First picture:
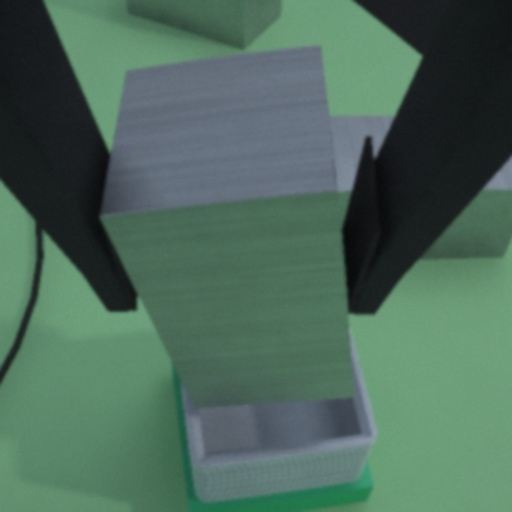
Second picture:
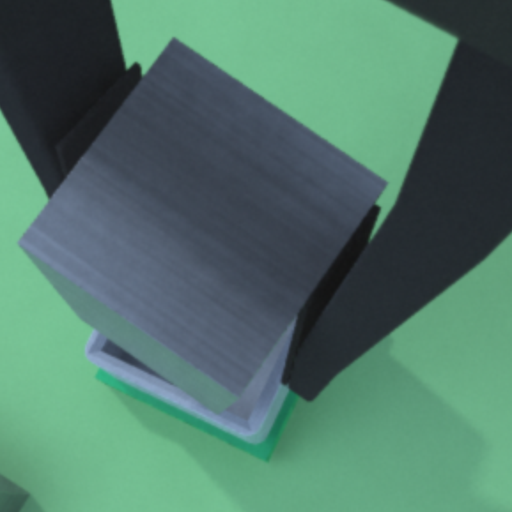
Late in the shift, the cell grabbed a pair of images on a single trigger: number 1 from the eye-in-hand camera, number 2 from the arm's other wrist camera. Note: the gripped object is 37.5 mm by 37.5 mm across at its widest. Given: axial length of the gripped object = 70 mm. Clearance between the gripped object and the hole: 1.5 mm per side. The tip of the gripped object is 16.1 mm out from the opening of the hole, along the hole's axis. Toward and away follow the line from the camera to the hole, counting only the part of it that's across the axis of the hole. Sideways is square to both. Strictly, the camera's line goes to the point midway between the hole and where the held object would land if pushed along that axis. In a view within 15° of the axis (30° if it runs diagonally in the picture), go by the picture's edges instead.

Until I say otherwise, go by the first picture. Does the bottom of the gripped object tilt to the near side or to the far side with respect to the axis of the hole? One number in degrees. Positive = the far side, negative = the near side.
2
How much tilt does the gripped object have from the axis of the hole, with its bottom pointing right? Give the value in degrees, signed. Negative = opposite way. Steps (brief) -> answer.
Bottom at [272, 334]
50 mm back along its center line: [238, 199]
If it were straight, that would be at [283, 193]
The difference has a component of 44.2 px left
At about 5.24 px/mm, that's 44.2 / 5.24 = 8.4 mm
Its tail end leans asin(8.4 / 50) = 10° that way, so its bottom points right
So: 10
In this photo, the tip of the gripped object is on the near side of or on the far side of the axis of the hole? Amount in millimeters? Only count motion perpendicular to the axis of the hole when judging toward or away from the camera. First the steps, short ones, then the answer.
The first picture: bottom at [272, 334], hole at [271, 372]
The second picture: bottom at [196, 299], hole at [208, 309]
Let g be the gap along the axis, d the offset away from the first picture's camera, and s the offset to the right in the first picture
s ≈ -0.5 mm
In the first picture it looks 9.3 mm out along the axis: 0.5 g + 0.87 d = 9.3
In the second picture it looks -1.2 mm across the axis (right is positive): -0.92 d - 0.39 s = -1.2
Solving: g = 16.0 mm, d = 1.5 mm
So: Far side, 1.5 mm
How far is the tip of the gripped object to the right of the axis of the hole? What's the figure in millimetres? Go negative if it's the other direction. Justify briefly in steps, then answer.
Bottom at [272, 334], hole at [271, 372]
Gap along the axis ≈ 16.1 mm
Pushed straight in, it lands at [270, 367]
Its miss has a component of 1.8 px left
Scale that way ≈ 3.79 px/mm
Offset = 1.8 / 3.79 = 0.5 mm
So: -0.5
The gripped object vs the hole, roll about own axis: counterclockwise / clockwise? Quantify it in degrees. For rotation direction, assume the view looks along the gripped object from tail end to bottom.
Clockwise, 9 degrees
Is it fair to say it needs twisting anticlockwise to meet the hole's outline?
Yes
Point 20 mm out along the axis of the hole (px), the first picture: [275, 331]
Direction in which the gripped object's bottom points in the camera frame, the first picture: [0.17, 0.53, 0.83]
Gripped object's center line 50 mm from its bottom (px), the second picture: [202, 246]
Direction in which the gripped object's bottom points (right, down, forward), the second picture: [-0.03, 0.13, 0.99]
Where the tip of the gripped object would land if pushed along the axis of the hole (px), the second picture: [205, 315]
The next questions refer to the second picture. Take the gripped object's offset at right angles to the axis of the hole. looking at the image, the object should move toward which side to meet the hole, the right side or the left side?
the right side
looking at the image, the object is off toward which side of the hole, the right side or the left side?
the left side
